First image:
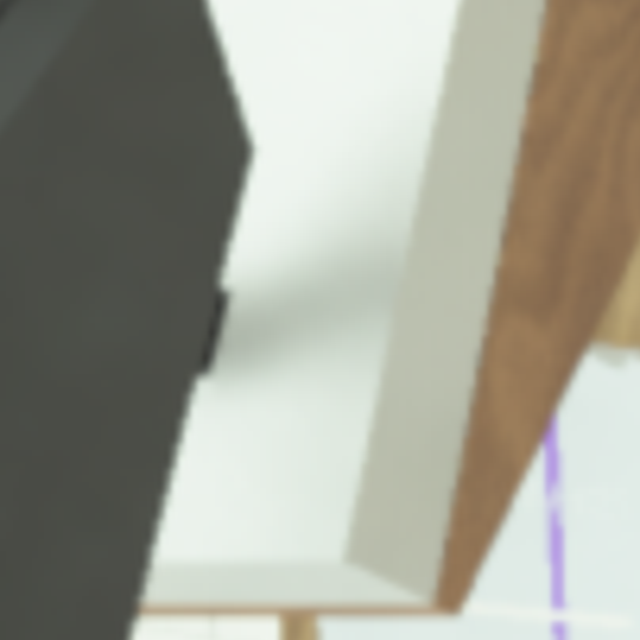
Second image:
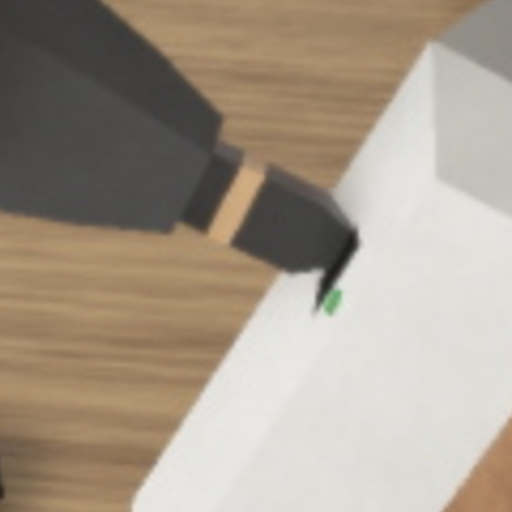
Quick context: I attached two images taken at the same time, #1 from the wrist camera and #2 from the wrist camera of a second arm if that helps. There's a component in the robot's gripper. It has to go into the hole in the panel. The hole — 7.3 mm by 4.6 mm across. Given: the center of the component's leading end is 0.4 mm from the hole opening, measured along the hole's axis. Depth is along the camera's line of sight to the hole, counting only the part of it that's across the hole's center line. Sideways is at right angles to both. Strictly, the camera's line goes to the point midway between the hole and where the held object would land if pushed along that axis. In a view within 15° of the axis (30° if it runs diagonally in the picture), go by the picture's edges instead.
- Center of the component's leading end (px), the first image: x=188, y=354
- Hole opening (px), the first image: x=185, y=332
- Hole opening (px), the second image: x=336, y=267
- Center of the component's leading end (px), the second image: x=342, y=244
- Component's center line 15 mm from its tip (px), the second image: x=157, y=155
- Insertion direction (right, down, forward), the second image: [0.85, 0.41, 0.34]
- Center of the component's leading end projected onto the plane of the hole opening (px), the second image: x=347, y=246
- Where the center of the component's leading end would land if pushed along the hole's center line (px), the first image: x=191, y=355
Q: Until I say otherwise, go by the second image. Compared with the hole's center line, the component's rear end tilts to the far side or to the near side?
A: Far side
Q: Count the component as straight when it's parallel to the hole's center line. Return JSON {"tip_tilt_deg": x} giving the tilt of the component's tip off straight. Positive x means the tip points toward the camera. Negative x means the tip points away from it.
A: {"tip_tilt_deg": 7}
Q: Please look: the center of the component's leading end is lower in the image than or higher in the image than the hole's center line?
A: Higher
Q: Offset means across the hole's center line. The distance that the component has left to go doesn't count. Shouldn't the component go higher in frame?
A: No
